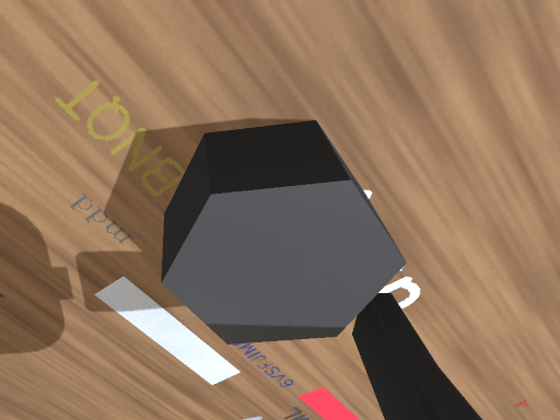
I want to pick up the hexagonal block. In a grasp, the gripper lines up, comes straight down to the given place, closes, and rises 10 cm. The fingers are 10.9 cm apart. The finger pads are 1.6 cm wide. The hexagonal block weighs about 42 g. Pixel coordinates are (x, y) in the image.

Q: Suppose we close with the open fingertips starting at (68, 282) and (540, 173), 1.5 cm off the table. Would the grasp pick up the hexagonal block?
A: Yes.
